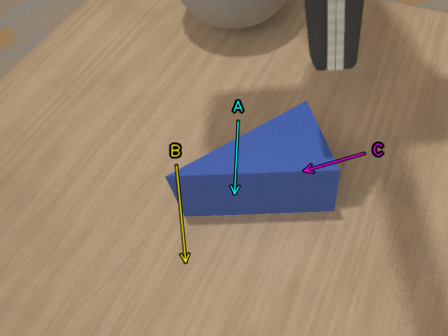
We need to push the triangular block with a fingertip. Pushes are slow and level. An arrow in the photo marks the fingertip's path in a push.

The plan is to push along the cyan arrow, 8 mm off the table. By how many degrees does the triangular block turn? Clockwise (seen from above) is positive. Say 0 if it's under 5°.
-31
